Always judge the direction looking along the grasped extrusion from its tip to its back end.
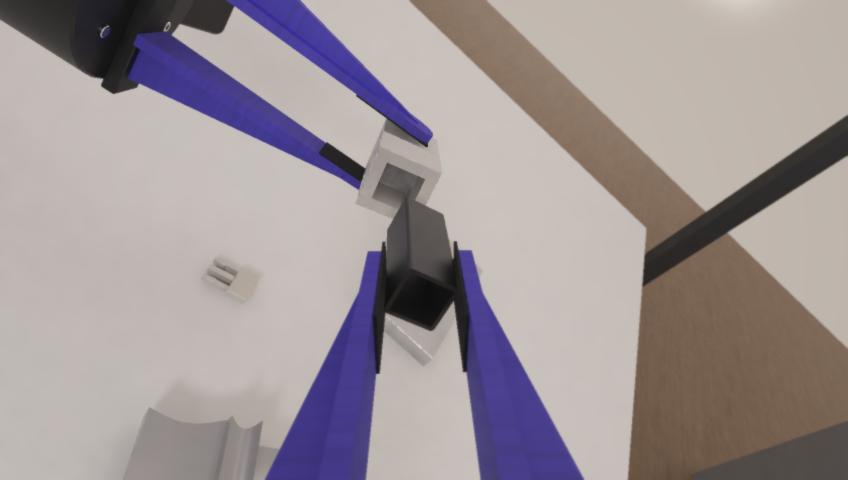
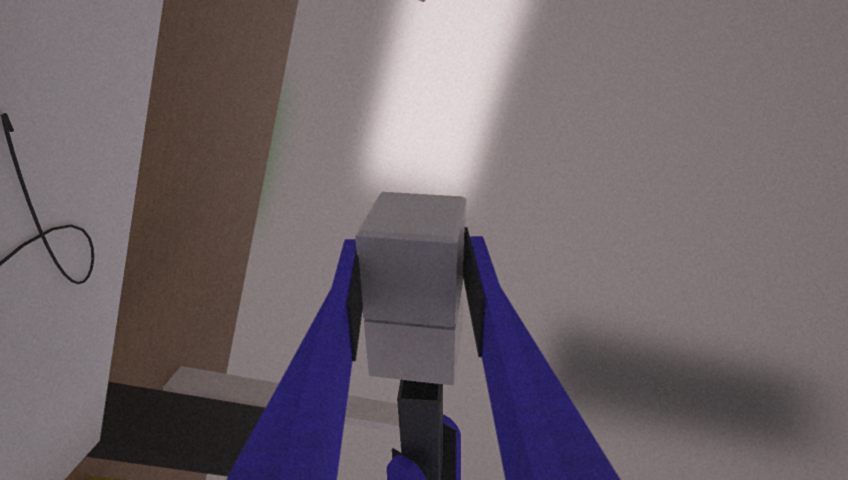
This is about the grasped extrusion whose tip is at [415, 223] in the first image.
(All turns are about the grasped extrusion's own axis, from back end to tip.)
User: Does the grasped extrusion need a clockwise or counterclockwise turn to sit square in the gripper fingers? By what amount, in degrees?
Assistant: clockwise, 29°
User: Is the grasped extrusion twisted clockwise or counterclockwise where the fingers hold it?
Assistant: counterclockwise
